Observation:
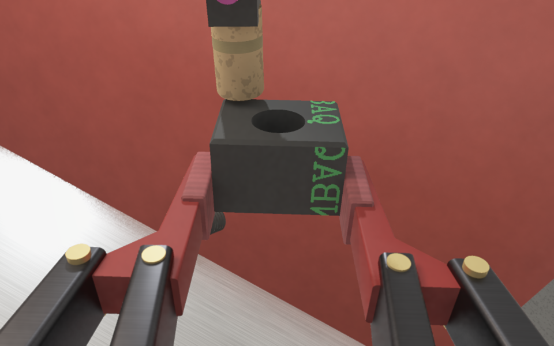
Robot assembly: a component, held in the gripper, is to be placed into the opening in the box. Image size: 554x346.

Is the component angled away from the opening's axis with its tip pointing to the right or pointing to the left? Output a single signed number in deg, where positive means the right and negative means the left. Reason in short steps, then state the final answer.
Tip at [240, 91]
20 mm back along its center line: [236, 22]
If it were straight, that would be at [238, 22]
The difference has a component of 2.4 px to the left
At about 3.67 px/mm, that's 2.4 / 3.67 = 0.7 mm
Its tail end leans asin(0.7 / 20) = 2° that way, so its tip points to the right
Answer: 2
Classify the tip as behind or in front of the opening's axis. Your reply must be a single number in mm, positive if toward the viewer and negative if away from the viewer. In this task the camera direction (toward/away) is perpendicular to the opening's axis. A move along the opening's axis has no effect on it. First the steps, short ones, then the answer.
Tip at [240, 91], opening at [278, 120]
Gap along the axis ≈ 2.4 mm
Pushed straight in, it lands at [240, 98]
Its miss has a component of 21.9 px away from the viewer
Scale that way ≈ 1.44 px/mm
Offset = 21.9 / 1.44 = 15.2 mm
Answer: -15.2
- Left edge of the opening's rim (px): [251, 120]
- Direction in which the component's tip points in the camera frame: [0.02, 0.82, 0.57]
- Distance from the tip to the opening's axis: 18.6 mm
